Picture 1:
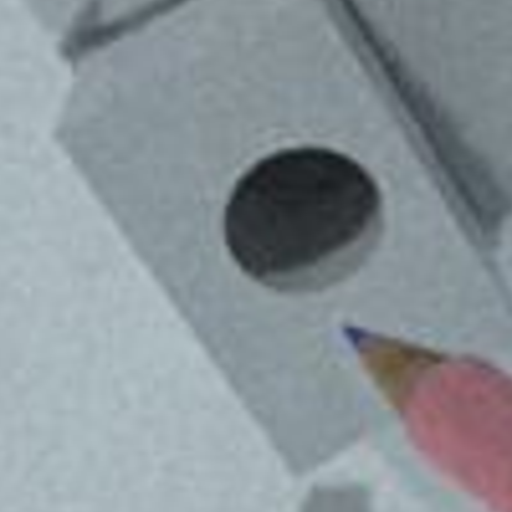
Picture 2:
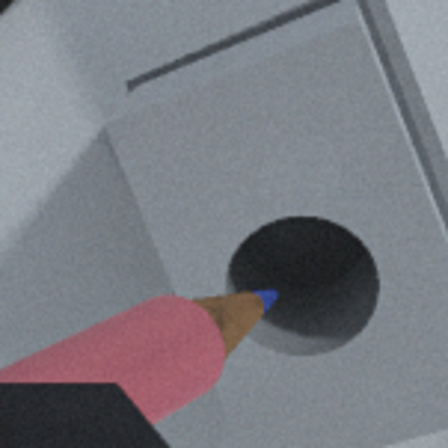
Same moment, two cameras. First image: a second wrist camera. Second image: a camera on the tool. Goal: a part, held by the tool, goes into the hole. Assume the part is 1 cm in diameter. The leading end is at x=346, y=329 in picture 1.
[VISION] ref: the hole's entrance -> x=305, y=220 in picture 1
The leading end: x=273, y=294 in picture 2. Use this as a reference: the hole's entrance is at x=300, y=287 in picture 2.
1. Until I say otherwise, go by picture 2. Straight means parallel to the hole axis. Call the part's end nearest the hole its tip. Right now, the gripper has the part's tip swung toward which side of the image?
Right
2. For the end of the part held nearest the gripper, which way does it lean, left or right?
left
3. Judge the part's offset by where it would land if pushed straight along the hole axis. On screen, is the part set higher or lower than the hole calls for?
higher
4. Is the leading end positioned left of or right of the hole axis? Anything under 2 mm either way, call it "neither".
Left
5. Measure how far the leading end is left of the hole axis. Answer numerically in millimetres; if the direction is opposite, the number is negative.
2.9
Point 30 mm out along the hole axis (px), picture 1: x=318, y=328
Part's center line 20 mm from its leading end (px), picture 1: x=442, y=398
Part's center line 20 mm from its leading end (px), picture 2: x=185, y=341
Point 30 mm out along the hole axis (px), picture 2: x=295, y=368
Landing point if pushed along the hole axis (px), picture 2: x=279, y=246
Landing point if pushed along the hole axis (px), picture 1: x=335, y=256
